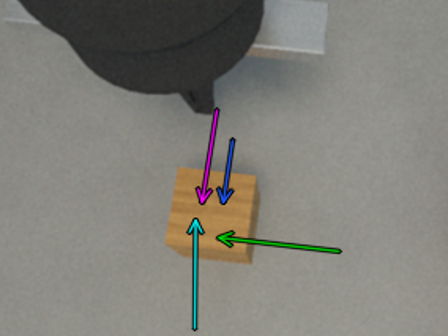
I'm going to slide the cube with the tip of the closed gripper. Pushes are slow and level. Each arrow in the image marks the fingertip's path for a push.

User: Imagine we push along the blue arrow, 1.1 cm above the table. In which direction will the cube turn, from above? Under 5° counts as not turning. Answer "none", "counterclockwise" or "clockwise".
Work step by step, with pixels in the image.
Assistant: The push goes from (232, 140) to (223, 202).
In the image, it goes mostly down.
The center of mass is at (217, 218).
The push's line passes through the center of mass.
Pushing down, through the center of mass, slides it with almost no turn.
Answer: none
